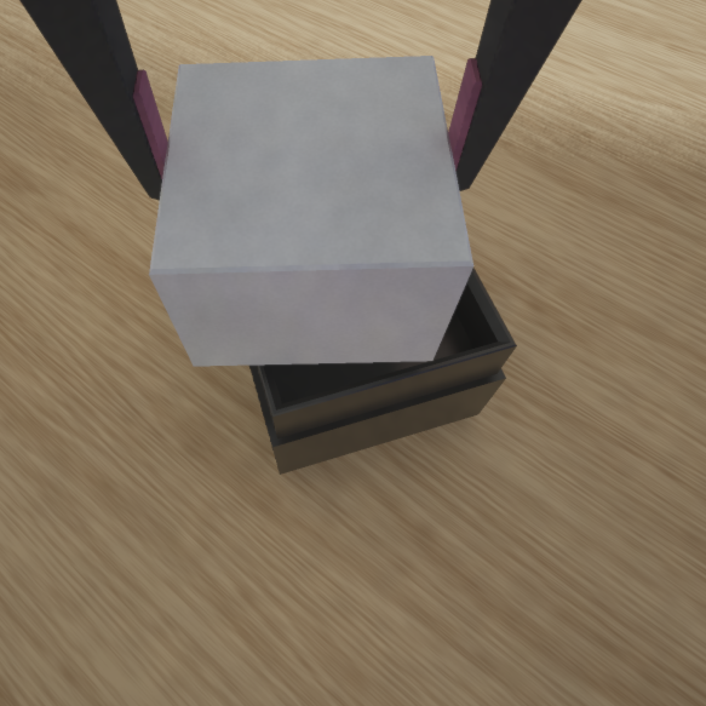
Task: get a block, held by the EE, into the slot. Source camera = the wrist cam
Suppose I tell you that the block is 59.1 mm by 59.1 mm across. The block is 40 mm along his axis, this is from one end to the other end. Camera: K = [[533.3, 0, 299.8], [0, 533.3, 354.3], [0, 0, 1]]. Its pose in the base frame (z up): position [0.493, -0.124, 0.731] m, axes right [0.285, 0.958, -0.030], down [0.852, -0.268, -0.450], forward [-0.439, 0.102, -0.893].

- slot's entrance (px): (355,277)
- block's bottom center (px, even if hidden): (310,267)
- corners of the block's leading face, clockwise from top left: (212,191), (405,185), (428,359), (197,364)
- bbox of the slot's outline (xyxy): [228, 177, 500, 401]
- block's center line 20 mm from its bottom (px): (309,217)
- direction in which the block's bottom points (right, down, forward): [0.03, 0.45, 0.89]
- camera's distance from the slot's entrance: 15.3 cm
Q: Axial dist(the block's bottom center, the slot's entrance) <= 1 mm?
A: no
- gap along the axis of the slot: 5.8 mm
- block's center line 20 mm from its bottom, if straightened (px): (309,217)
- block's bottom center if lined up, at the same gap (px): (356,264)
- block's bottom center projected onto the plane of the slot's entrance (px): (310,279)
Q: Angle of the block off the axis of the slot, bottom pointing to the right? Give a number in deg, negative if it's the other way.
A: 0
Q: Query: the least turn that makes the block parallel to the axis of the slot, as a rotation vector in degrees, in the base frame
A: [0, 0, 0]
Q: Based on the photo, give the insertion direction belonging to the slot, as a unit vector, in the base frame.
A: [0.00, 0.00, -1.00]
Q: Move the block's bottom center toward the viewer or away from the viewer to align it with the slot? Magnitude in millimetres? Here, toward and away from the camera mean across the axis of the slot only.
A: 1.4 mm away
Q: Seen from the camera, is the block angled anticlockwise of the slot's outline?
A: No
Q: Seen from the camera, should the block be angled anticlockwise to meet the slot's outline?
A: Yes
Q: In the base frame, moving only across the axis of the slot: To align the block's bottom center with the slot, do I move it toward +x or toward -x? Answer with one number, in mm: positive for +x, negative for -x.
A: 3.0
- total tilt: 0°
